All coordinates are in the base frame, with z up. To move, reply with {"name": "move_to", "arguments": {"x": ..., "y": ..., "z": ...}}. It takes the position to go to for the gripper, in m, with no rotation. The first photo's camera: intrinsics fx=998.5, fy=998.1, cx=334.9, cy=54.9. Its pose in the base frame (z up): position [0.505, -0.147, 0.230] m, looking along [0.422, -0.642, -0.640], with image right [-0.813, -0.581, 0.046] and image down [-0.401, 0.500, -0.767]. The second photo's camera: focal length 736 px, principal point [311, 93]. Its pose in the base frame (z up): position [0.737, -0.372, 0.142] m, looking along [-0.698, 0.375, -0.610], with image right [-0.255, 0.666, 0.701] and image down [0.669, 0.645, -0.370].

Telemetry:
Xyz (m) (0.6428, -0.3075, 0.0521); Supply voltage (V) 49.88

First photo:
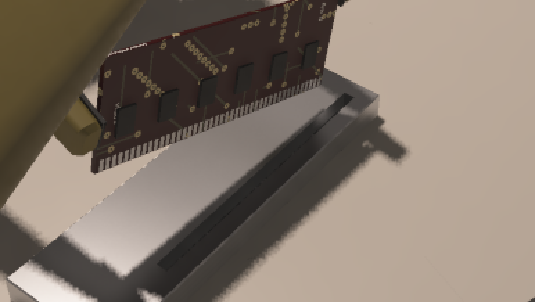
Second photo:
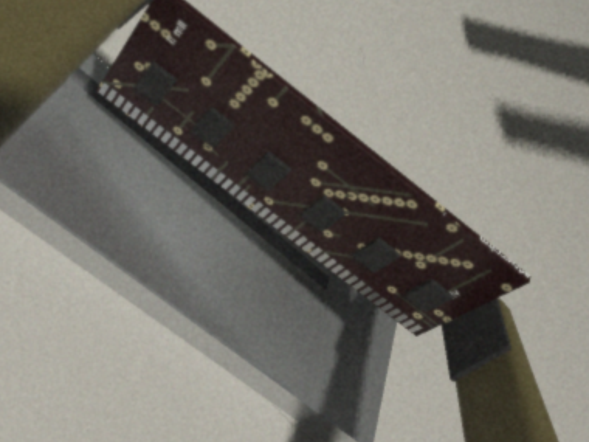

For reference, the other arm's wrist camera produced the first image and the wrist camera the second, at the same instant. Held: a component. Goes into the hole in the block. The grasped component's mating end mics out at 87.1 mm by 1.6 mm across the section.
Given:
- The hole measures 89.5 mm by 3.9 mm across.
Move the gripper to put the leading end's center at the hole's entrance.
{"name": "move_to", "arguments": {"x": 0.6312, "y": -0.3147, "z": 0.0333}}
